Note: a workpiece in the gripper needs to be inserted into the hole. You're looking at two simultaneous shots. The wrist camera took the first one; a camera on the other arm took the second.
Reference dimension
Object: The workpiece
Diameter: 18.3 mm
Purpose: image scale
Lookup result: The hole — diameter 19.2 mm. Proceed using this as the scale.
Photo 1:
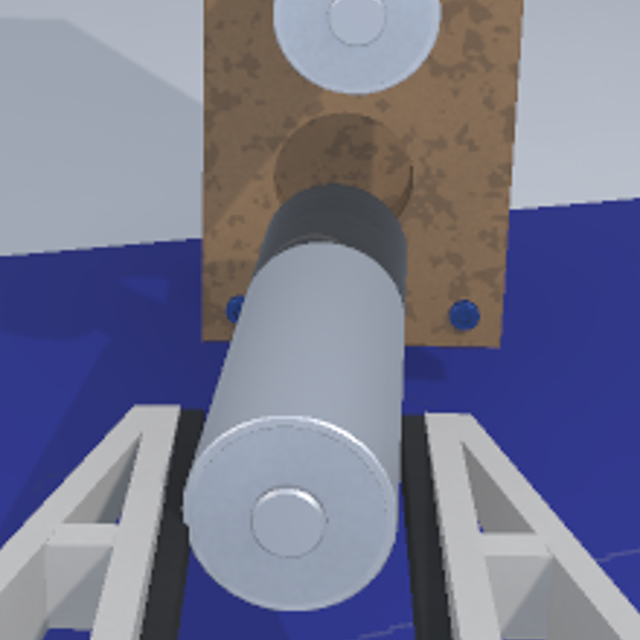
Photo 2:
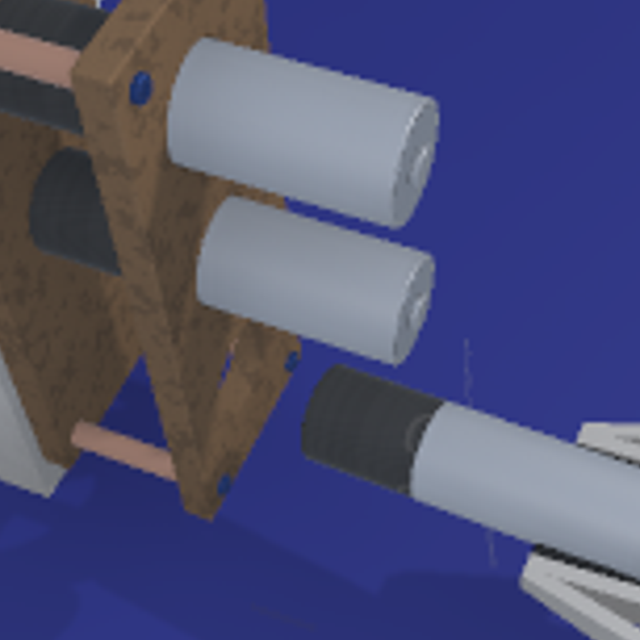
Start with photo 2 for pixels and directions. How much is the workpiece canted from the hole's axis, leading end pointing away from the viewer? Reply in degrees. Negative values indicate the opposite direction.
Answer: 6
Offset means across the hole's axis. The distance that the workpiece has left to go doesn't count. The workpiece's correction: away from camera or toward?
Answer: Toward the camera.
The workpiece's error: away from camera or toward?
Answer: Away from the camera.
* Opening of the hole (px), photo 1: (343, 178)
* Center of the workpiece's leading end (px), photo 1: (335, 251)
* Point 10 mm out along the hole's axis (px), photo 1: (344, 206)
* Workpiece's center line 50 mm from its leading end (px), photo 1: (303, 434)
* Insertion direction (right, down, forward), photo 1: [0.01, -0.30, 0.96]
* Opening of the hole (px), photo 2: (242, 367)
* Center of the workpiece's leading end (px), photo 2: (323, 410)
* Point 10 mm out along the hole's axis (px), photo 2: (292, 384)
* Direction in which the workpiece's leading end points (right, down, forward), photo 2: [-0.88, -0.33, 0.34]
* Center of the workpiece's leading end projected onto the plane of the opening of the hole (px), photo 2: (241, 383)
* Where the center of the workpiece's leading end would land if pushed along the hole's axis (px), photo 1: (334, 201)
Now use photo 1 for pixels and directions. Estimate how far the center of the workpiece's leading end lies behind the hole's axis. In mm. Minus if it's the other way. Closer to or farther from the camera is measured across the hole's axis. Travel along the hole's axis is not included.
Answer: 3.4
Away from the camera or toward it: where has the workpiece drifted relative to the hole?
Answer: Away from it
